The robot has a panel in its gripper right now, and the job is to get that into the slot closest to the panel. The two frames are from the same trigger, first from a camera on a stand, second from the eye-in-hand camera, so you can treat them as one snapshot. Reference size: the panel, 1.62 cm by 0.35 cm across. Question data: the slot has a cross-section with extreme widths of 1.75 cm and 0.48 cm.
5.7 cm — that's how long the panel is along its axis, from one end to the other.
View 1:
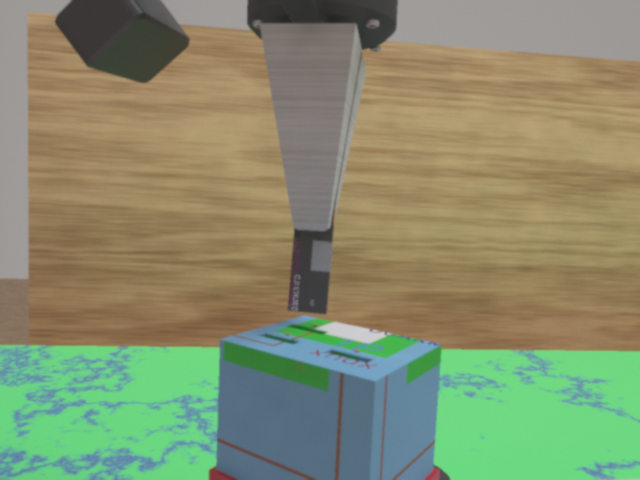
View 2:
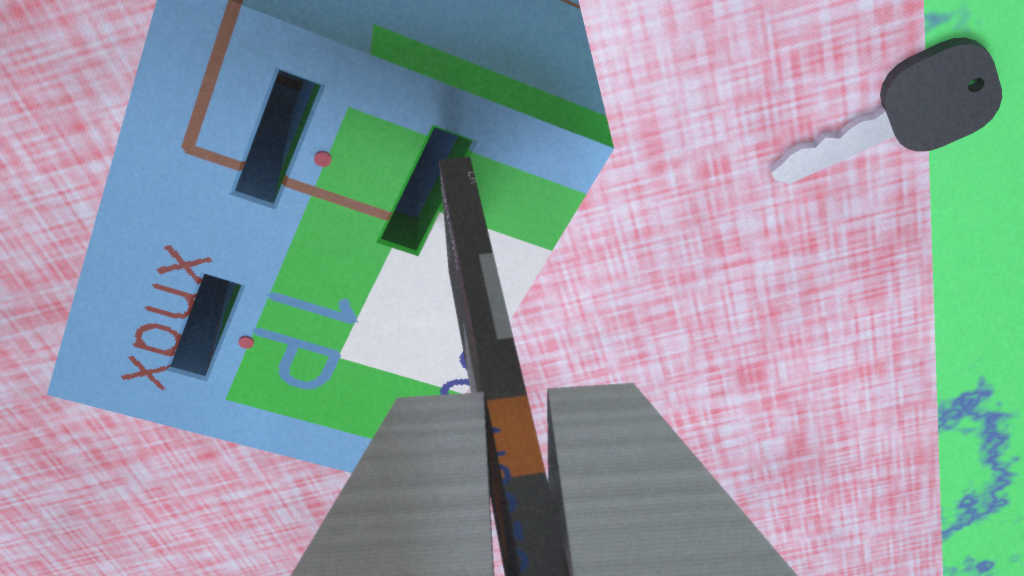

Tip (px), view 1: (307, 312)
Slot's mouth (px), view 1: (307, 328)
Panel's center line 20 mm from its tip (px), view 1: (311, 264)
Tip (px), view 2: (458, 215)
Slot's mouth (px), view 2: (425, 193)
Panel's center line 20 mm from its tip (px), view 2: (482, 330)
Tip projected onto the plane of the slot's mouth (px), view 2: (457, 186)
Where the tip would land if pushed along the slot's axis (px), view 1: (306, 326)

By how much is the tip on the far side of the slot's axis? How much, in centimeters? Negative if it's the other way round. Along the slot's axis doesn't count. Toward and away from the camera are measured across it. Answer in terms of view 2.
-0.11

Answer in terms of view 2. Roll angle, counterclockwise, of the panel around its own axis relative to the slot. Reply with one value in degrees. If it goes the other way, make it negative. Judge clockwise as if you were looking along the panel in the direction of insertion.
26.8

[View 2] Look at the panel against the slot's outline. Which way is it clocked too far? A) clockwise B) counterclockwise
B

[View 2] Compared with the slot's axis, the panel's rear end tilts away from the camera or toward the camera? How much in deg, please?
0.9 degrees away

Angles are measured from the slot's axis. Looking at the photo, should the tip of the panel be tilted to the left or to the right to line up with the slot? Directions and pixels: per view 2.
To the right.

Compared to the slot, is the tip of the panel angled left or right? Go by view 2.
Left.
